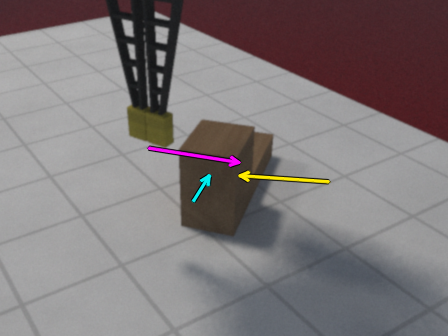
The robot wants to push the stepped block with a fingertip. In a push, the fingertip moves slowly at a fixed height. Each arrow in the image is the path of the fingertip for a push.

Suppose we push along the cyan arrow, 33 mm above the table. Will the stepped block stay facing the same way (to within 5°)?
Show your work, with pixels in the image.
The push goes from [193, 200] to [209, 175].
In the image, it goes mostly up.
The center of mass is at [225, 171]. Projected to the push's height, it's at [226, 150].
The push's line passes through the center of mass.
Pushing up, through the center of mass, slides it with almost no turn.
Answer: Yes.
